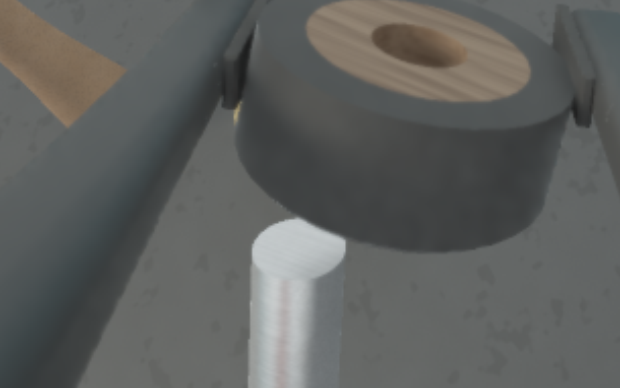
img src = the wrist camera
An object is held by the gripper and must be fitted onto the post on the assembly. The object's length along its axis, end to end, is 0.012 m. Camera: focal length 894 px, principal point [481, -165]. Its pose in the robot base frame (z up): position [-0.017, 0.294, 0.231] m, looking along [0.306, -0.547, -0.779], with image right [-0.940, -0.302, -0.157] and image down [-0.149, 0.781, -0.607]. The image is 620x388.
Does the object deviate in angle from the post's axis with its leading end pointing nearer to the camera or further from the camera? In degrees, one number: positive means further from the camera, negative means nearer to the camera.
-3

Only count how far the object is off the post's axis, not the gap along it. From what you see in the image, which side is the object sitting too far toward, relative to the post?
The right

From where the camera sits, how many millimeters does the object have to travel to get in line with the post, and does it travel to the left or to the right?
9.1 mm, to the left

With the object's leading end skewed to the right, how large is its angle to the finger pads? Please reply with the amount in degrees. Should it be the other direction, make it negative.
-9

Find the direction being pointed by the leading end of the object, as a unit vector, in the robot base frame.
[0.12, 0.74, -0.67]

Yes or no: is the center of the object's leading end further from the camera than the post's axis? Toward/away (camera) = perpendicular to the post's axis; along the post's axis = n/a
No

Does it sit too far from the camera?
No.

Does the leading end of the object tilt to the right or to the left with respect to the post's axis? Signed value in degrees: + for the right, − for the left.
-9

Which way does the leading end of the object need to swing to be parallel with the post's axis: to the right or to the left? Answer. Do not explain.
Right

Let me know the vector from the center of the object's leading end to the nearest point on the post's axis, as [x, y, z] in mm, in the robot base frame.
[8.8, 2.1, 1.8]

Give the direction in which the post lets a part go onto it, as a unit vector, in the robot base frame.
[0.00, 0.66, -0.75]

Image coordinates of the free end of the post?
[299, 248]

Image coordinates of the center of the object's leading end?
[392, 156]

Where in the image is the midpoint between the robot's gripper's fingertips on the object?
[415, 17]

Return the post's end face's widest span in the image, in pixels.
94 px

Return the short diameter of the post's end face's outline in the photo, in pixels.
62 px

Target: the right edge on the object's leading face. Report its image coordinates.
[542, 179]

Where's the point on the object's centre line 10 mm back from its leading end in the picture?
[414, 65]

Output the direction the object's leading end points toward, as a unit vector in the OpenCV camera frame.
[-0.23, 0.96, 0.15]

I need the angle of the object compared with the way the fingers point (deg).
90 degrees

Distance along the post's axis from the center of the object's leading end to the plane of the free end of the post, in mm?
11.8 mm

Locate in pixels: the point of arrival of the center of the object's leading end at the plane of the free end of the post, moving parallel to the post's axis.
[386, 256]

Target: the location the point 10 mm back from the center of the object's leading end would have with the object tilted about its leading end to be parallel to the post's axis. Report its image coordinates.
[398, 66]
